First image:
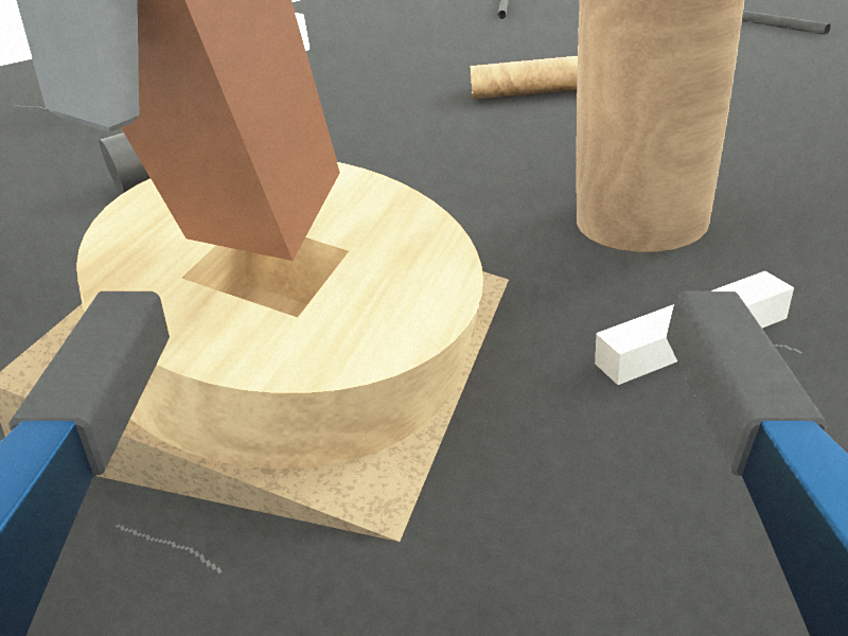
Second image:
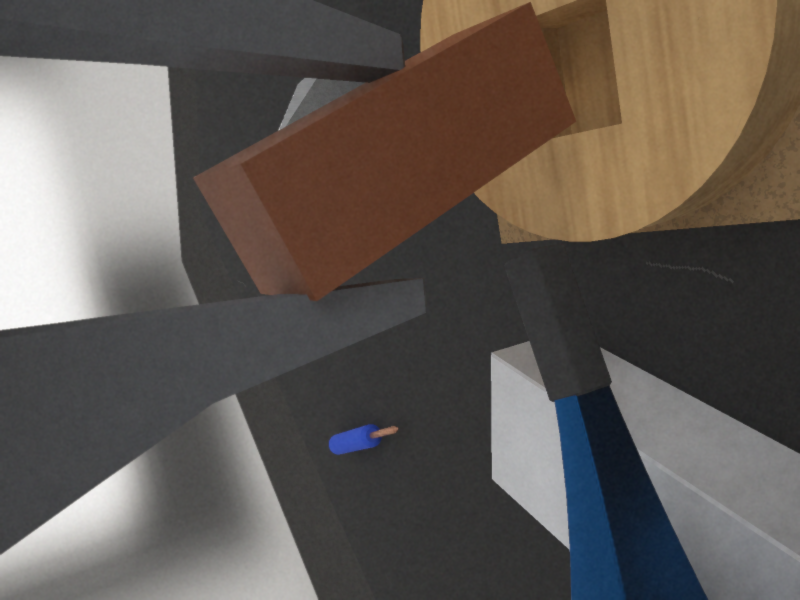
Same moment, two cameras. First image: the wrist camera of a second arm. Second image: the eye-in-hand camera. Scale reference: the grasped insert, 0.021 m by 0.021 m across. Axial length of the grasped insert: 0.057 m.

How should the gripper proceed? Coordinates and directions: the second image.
Tilt the grasped insert's tail end 21° up in the image and 5° toward the camera, pivoting on its tip. Shift the grasped insert 1 mm toward the camera. Then slide it straight in.
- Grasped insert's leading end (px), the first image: (264, 205)
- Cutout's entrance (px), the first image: (269, 263)
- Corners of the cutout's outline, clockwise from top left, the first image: (180, 278), (245, 217), (349, 251), (297, 317)
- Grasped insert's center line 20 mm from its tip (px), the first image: (227, 116)
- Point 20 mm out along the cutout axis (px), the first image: (270, 169)
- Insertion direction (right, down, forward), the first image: [-0.14, 0.76, 0.63]
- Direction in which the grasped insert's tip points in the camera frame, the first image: [0.12, 0.56, 0.82]
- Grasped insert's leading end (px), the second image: (512, 76)
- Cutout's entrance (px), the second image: (560, 73)
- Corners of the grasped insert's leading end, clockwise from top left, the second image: (453, 34), (530, 1), (576, 121), (497, 137)
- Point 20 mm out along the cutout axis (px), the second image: (489, 77)
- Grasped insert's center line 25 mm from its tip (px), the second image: (410, 138)
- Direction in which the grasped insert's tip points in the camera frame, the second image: [0.73, -0.54, 0.42]
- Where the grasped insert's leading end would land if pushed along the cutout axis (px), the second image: (554, 73)
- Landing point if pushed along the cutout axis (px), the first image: (264, 261)
